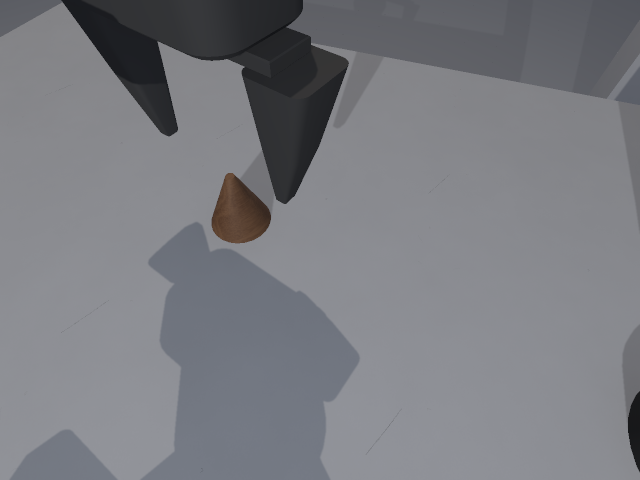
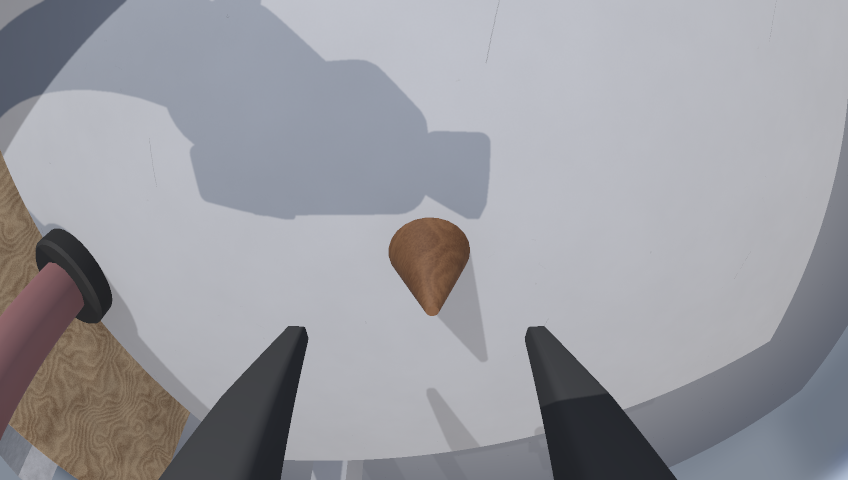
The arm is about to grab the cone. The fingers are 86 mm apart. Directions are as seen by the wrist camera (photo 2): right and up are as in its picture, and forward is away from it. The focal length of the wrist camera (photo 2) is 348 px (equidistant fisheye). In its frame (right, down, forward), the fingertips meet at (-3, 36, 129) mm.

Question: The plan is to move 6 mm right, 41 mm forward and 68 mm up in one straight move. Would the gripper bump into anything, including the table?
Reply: Yes.

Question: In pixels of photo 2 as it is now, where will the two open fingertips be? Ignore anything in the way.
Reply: (344, 175) and (514, 177)

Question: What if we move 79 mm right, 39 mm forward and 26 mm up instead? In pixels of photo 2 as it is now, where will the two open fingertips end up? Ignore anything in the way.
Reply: (492, 260) and (638, 258)

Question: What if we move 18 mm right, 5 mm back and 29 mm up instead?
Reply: (346, 261) and (576, 260)

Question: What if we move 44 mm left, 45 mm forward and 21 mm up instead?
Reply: (256, 268) and (415, 270)

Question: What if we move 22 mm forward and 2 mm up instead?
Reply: (322, 316) and (512, 317)

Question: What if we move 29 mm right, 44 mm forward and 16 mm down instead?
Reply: (391, 343) and (553, 338)

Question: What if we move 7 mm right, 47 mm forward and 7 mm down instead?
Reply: (349, 322) and (513, 321)
